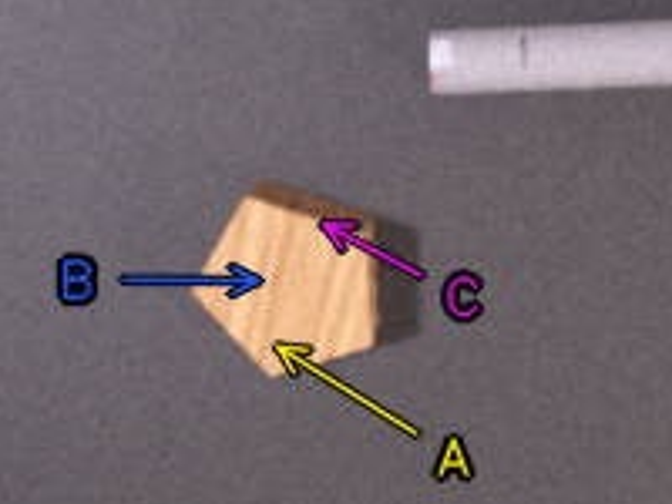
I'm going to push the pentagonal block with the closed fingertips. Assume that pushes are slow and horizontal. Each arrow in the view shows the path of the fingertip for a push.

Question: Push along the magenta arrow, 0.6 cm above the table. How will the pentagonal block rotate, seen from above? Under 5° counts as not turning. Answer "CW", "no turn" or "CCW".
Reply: CCW
